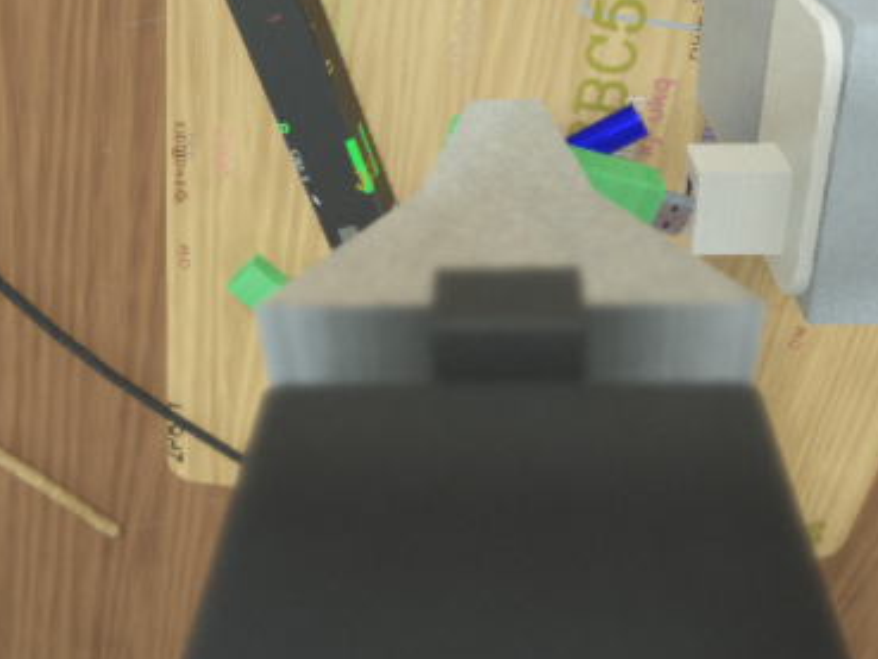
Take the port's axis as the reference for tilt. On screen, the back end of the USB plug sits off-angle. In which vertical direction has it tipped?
Up
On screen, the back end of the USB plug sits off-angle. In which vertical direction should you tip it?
Down
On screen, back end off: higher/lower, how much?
Higher, 14°
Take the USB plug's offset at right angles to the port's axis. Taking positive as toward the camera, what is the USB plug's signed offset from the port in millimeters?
+5.0 mm
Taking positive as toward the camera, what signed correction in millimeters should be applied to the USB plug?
-5.0 mm
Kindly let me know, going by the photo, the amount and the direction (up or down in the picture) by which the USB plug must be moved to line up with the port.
Up, 3.2 mm
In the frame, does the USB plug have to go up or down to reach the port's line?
It has to go up in the frame.
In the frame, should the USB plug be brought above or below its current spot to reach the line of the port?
Above
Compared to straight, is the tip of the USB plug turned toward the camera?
No
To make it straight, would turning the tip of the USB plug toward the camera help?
Yes
